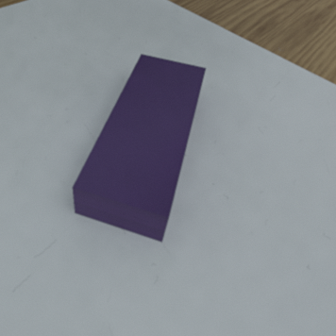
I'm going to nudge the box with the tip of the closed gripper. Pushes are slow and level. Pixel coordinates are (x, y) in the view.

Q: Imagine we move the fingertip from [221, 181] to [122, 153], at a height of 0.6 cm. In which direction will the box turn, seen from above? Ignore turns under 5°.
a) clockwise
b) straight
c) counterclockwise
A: a
